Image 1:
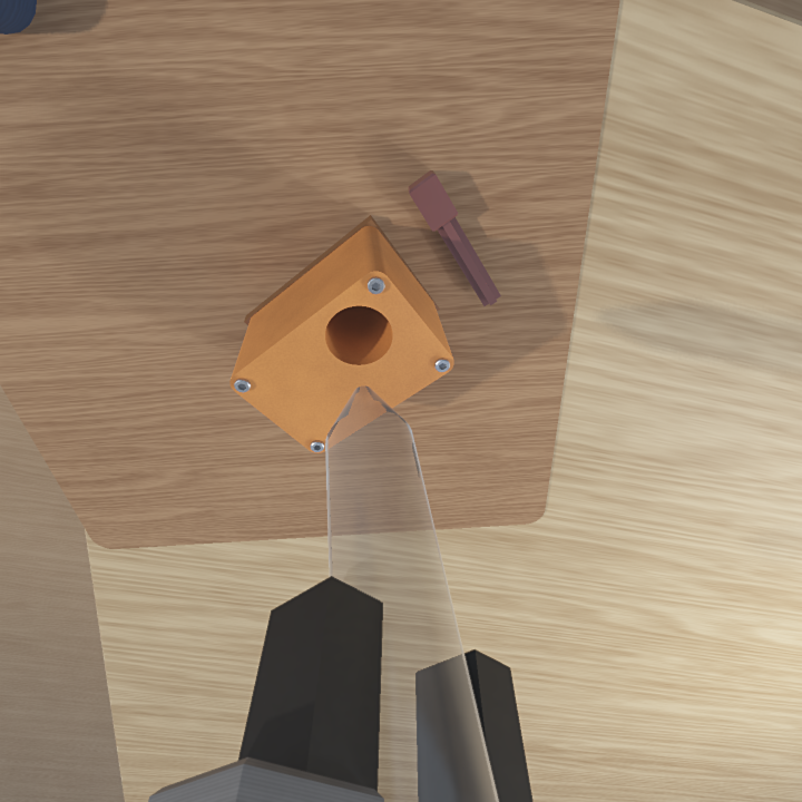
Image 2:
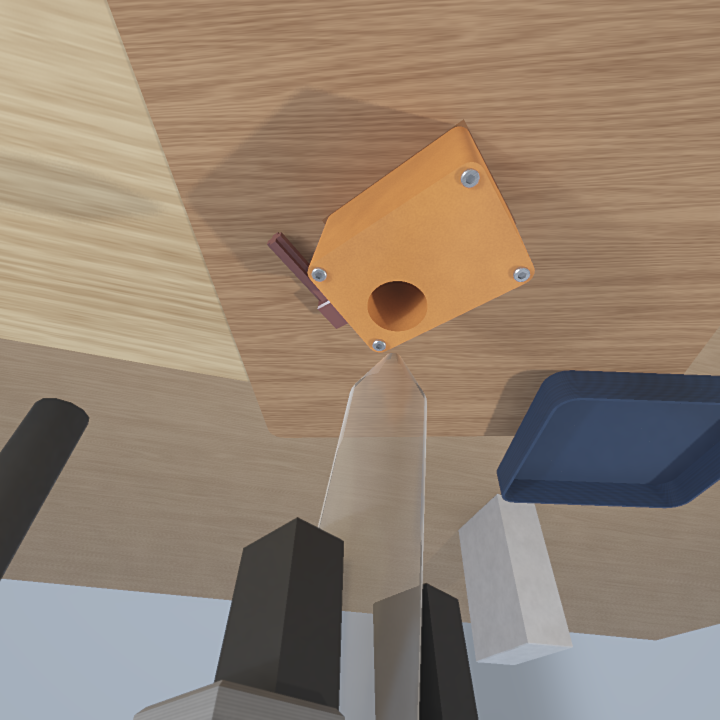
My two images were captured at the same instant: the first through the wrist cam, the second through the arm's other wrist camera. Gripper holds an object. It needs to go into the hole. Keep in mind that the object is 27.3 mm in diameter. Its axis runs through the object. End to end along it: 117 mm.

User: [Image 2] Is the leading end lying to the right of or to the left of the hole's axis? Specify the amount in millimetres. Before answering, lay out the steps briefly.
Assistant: Leading end at [393, 359], hole at [397, 307]
Gap along the axis ≈ 38.5 mm
Pushed straight in, it lands at [396, 305]
Its miss has a component of 0.8 px left
Scale that way ≈ 2.16 px/mm
Offset = 0.8 / 2.16 = 0.4 mm
Answer: 0.4 mm left
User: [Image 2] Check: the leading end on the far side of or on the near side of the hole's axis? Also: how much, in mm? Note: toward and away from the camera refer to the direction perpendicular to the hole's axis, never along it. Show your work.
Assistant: Image 2: leading end at [393, 359], hole at [397, 307]
Image 1: leading end at [363, 393], hole at [359, 336]
Let g be the gap along the axis, d the offset away from image 2's camera, and s the offset to the right in image 2
s ≈ -0.4 mm
In image 2 it looks 20.6 mm out along the axis: 0.55 g + 0.83 d = 20.6
In image 1 it looks 19.7 mm out along the axis: 0.49 g - 0.87 d + 0.01 s = 19.7
Solving: g = 38.7 mm, d = -0.8 mm
Answer: 0.8 mm to the near side
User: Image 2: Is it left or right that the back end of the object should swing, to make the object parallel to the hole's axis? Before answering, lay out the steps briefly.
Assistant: Leading end at [393, 359]
50 mm back along its center line: [379, 460]
If it were straight, that would be at [387, 466]
The difference has a component of 7.4 px left
At about 3.3 px/mm, that's 7.4 / 3.3 = 2.2 mm
Its back end leans asin(2.2 / 50) = 3° that way, so its leading end points right
Answer: Right
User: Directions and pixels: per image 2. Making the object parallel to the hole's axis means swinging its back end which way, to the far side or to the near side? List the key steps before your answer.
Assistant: If it were straight, the object would be seen about 41° from end-on
It's seen about 38° from end-on
Its back end leans 41 - 38 = 3° to the near side, so its leading end points to the far side
Answer: Far side
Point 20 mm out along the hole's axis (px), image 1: [360, 362]
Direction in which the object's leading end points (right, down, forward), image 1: [-0.14, -0.64, 0.76]
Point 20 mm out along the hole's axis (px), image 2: [395, 333]
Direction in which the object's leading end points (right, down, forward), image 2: [0.14, -0.61, 0.78]
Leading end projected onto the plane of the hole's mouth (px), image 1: [360, 338]
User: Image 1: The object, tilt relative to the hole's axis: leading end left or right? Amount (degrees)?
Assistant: 3 deg left
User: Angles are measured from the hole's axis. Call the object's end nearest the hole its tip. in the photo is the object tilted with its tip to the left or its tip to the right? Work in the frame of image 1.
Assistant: left
